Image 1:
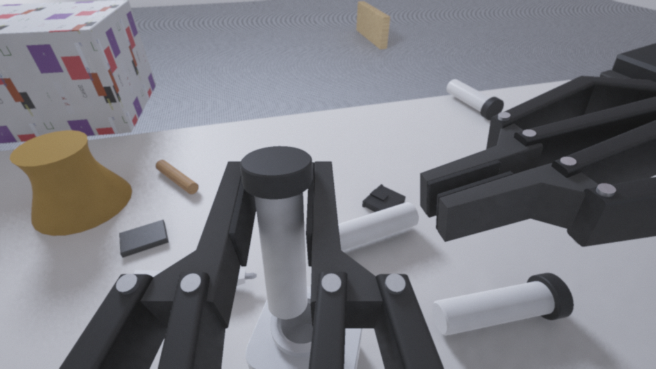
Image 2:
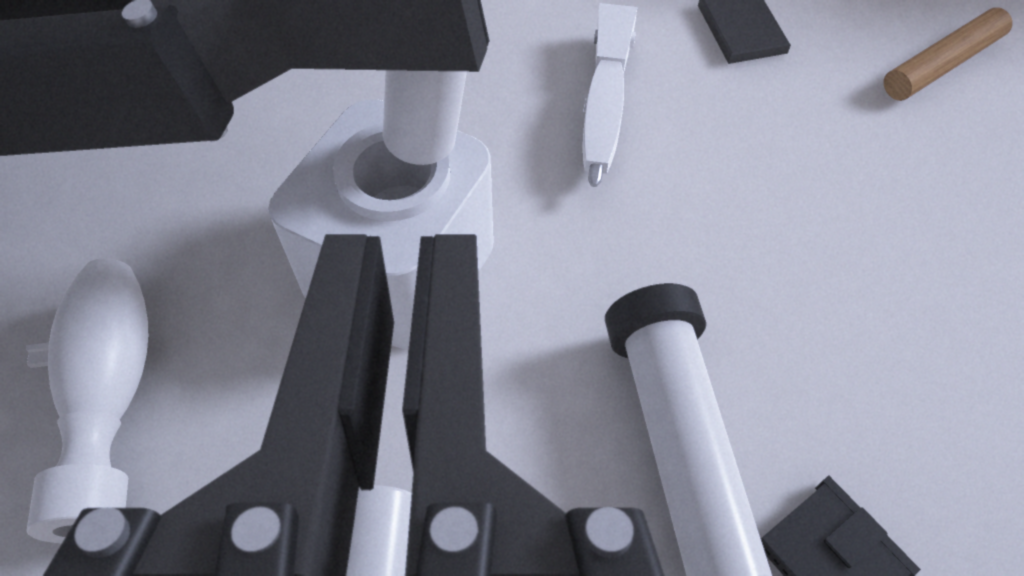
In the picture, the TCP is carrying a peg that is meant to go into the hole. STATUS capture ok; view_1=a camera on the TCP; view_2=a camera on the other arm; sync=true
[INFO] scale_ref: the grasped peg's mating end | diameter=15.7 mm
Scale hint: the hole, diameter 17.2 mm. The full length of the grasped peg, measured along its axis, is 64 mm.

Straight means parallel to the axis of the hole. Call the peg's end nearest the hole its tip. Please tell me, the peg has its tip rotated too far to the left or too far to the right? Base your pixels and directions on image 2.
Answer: Too far to the left.
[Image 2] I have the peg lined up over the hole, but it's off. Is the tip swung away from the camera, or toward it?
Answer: Away from the camera.
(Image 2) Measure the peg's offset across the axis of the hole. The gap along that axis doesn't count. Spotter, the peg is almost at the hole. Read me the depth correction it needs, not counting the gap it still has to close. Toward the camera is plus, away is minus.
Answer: +3.3 mm
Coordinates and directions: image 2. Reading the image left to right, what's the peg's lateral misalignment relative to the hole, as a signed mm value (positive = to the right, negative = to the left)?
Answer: +6.9 mm
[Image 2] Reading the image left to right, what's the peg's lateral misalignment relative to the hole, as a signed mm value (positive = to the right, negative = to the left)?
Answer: +6.9 mm
